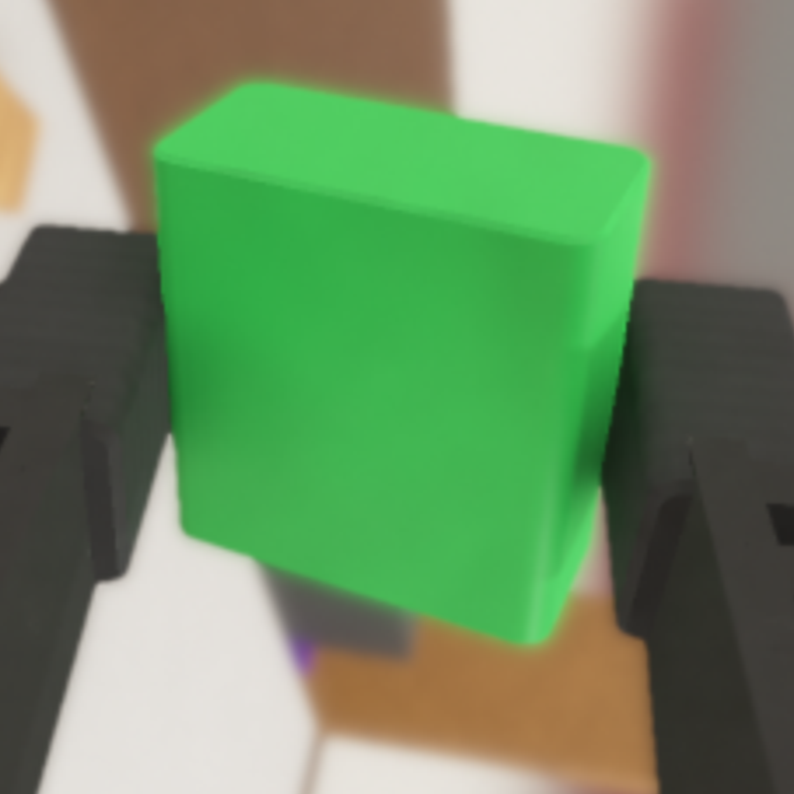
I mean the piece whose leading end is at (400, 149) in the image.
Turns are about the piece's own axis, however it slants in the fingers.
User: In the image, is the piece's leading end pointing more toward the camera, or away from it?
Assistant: toward

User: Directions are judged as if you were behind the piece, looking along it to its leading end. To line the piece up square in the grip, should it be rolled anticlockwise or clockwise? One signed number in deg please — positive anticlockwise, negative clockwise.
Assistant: -19
